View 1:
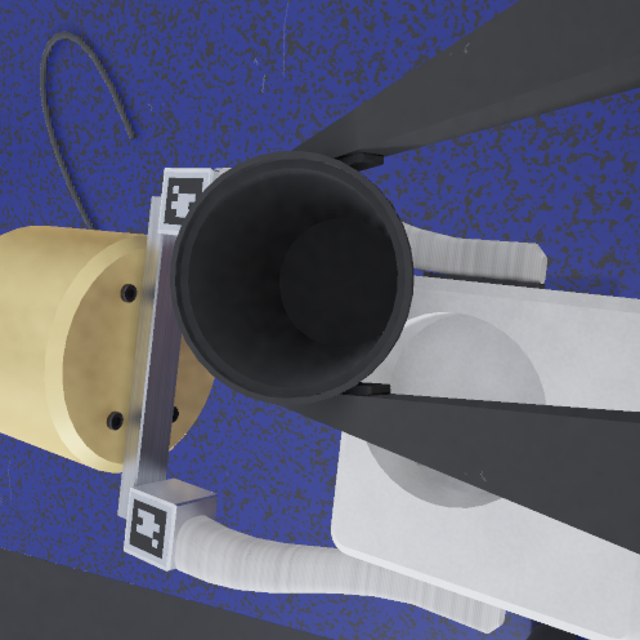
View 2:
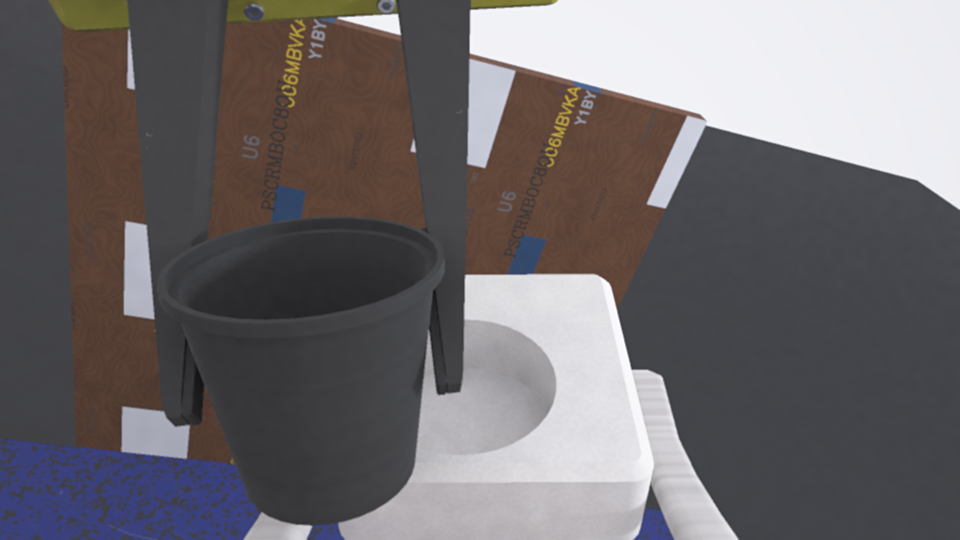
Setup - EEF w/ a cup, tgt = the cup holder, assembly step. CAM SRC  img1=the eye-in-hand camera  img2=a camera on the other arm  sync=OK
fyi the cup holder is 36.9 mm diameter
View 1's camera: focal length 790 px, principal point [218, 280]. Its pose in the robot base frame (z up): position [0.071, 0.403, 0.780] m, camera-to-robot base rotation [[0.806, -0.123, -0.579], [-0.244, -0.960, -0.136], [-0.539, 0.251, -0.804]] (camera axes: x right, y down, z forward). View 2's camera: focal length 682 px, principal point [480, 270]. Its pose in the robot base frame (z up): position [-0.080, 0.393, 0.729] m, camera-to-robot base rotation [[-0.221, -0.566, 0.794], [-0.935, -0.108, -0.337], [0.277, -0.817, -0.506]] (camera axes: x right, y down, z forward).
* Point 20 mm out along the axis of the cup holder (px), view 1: [402, 418]
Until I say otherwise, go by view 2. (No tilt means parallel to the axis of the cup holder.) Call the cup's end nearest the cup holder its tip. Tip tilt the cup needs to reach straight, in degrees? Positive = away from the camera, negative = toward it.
+13°
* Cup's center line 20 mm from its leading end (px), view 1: [313, 280]
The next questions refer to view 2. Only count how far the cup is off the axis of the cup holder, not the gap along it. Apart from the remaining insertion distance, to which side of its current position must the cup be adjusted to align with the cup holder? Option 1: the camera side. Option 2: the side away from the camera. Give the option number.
2
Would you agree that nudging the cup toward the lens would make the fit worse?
Yes
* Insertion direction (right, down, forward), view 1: [0.60, 0.05, 0.80]
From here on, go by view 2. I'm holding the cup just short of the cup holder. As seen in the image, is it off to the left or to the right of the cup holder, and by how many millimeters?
To the left, 25 mm
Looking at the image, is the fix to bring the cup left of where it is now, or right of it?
The fix is to bring it right.
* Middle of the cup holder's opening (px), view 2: [463, 379]
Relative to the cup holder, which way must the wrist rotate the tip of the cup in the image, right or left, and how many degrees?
Right, 2 degrees
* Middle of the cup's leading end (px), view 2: [331, 464]
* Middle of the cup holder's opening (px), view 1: [445, 409]
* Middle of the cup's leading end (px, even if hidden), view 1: [341, 282]
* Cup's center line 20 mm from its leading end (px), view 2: [319, 361]
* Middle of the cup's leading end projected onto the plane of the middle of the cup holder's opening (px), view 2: [334, 478]
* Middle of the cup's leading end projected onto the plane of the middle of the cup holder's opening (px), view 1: [350, 283]
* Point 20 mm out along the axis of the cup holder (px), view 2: [460, 301]
